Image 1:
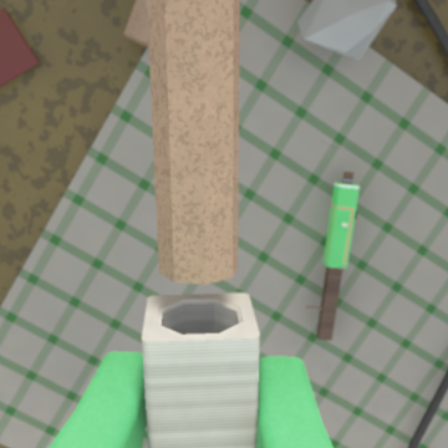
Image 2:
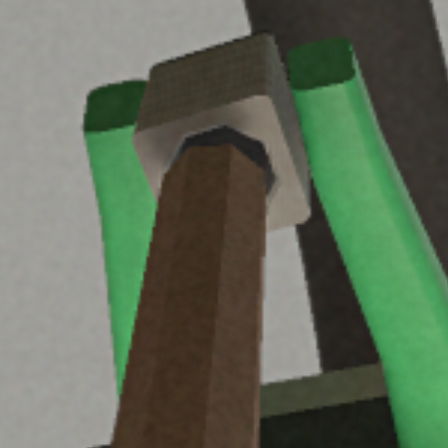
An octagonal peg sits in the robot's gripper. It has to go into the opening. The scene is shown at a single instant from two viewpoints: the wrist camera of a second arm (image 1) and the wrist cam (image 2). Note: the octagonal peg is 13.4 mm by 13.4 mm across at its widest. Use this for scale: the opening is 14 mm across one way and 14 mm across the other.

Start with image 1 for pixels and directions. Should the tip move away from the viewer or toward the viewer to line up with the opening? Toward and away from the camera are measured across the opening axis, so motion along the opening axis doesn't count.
Toward
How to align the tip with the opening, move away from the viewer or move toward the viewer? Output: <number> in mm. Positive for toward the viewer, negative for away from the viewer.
2
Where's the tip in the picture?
x=199, y=269
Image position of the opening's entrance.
x=199, y=315
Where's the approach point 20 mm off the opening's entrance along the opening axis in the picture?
x=198, y=209
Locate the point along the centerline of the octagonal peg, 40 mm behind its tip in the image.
x=194, y=32
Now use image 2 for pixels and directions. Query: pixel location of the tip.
x=215, y=192
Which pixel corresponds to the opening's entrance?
x=222, y=177
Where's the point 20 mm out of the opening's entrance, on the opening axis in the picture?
x=215, y=244
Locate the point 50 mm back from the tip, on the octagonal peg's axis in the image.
x=191, y=404
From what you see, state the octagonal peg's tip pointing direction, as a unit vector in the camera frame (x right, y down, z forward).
[0.03, -0.48, 0.88]
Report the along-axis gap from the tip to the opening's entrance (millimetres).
8 mm
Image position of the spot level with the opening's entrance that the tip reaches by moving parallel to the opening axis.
x=218, y=166
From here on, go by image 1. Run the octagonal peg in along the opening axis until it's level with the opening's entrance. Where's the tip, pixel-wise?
x=199, y=311
